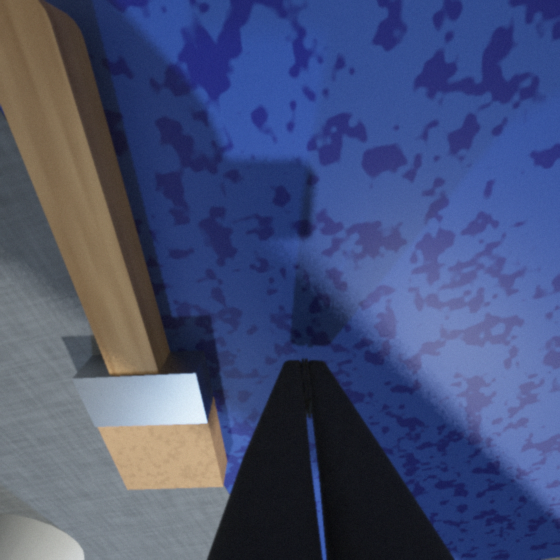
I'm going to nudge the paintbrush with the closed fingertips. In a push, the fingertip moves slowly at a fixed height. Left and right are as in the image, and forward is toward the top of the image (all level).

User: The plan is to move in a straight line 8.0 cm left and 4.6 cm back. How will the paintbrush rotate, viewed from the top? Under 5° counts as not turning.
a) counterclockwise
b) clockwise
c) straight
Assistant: b
